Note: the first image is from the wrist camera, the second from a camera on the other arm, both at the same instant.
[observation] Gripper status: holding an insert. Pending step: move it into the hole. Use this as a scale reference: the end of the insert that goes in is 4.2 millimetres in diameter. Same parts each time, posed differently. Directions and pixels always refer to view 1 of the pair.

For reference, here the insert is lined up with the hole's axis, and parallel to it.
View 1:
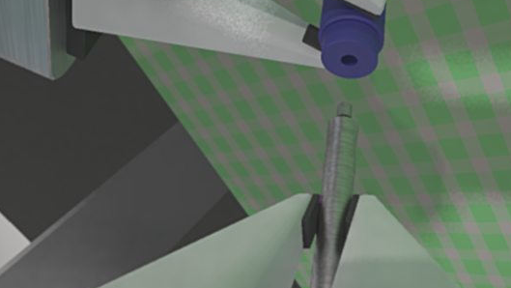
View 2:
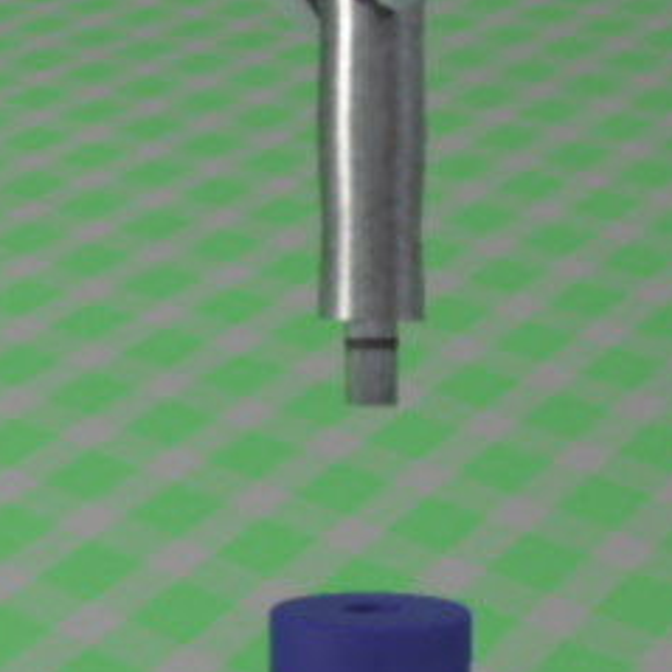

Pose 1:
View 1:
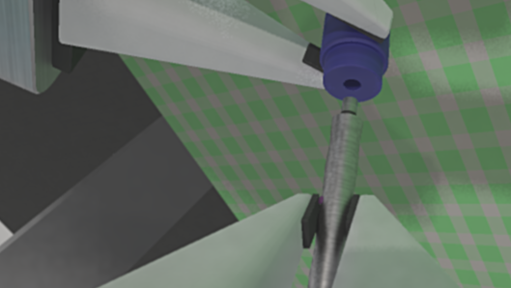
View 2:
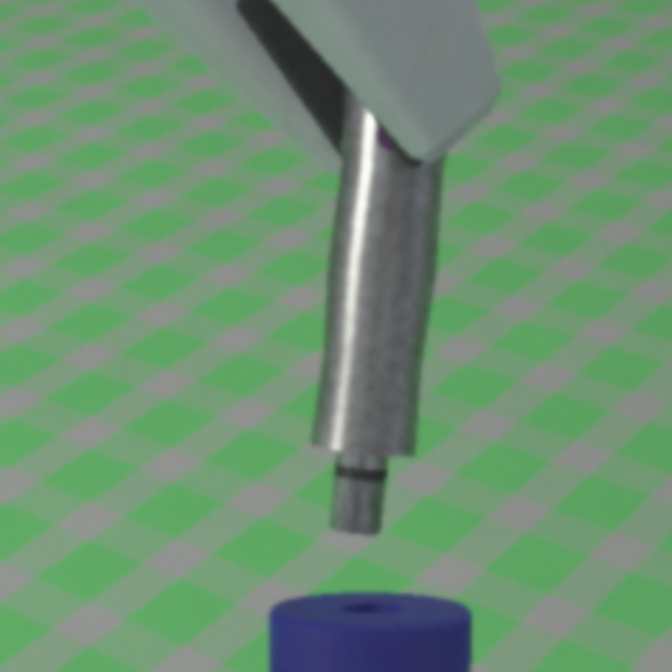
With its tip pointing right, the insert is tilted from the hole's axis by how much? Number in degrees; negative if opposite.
2

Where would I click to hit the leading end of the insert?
[350, 100]

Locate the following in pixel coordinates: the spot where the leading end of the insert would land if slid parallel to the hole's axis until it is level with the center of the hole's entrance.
[351, 81]

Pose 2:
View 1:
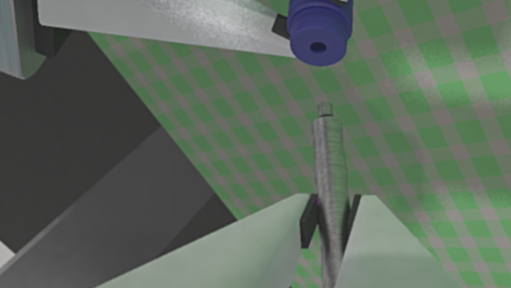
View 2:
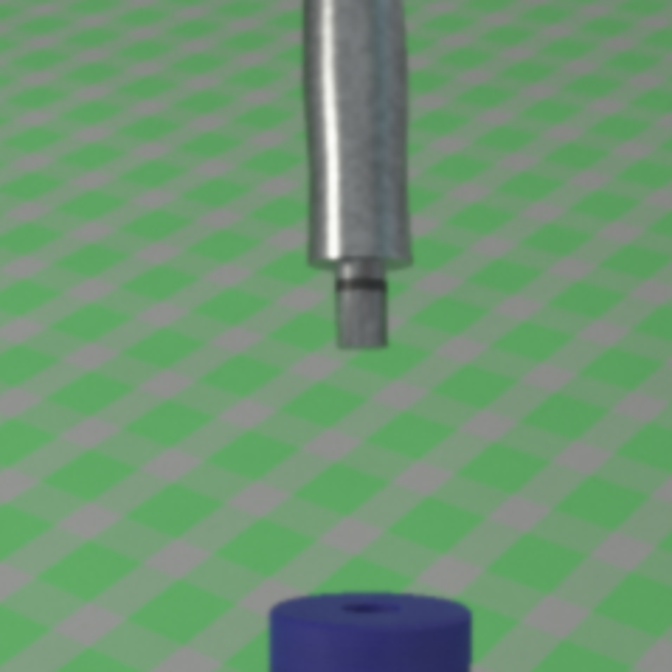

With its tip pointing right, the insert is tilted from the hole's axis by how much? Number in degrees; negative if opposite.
-7

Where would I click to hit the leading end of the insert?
[325, 105]

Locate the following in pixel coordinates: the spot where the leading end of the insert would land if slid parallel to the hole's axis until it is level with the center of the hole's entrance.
[328, 48]
